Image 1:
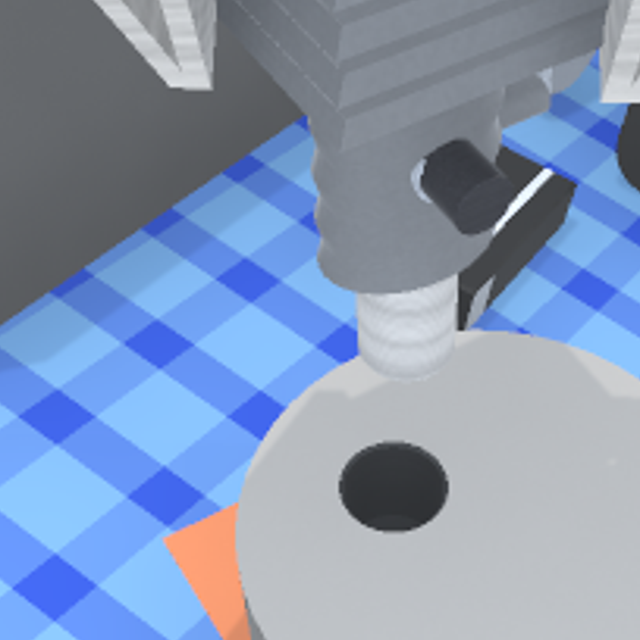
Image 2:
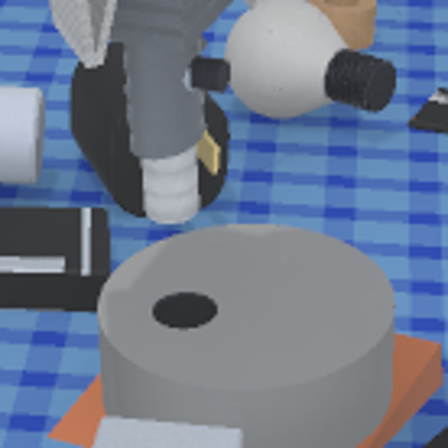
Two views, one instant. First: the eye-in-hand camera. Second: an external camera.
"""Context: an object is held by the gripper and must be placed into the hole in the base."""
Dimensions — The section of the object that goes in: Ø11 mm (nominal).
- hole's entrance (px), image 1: (393, 486)
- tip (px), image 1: (406, 346)
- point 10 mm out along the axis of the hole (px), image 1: (394, 439)
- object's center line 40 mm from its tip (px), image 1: (408, 51)
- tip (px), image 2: (172, 210)
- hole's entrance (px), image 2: (184, 310)
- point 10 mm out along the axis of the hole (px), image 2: (183, 268)
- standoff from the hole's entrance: 20 mm
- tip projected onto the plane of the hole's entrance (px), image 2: (174, 295)
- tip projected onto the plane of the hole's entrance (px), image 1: (404, 448)
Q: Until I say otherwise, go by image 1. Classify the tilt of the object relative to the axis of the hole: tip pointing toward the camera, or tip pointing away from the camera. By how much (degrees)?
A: toward, 2 degrees
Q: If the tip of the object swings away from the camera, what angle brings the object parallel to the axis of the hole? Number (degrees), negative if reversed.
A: 2
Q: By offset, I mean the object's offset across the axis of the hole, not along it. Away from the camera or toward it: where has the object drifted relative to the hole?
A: Away from it
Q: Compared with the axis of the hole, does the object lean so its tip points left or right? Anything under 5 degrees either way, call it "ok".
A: ok
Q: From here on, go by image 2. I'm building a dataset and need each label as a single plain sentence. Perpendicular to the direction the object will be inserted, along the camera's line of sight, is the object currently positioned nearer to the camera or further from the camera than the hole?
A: It is positioned further from the camera.
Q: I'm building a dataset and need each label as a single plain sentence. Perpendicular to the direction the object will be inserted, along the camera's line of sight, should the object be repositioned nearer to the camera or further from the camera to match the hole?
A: It should be repositioned nearer to the camera.
